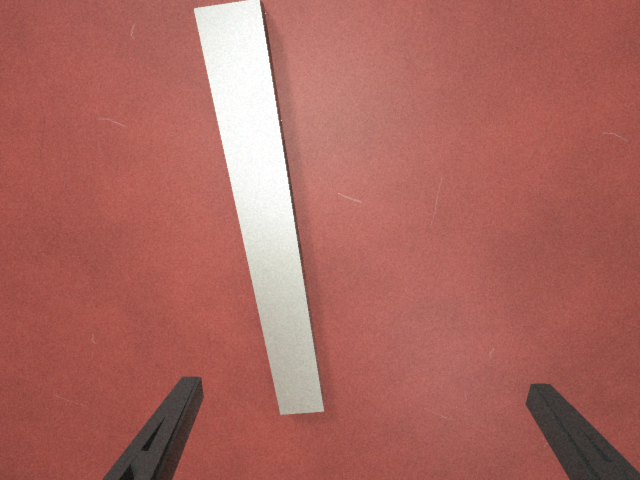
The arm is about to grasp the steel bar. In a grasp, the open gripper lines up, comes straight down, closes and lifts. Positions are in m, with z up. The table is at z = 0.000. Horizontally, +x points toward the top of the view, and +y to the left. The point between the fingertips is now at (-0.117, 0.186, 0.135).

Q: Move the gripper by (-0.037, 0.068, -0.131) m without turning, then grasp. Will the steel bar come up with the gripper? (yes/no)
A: no

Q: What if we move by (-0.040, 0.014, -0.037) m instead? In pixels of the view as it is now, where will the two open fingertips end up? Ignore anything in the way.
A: (206, 397) and (425, 402)

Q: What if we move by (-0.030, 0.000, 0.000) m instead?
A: (214, 467) and (506, 474)

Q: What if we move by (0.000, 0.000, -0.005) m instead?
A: (207, 374) and (519, 380)
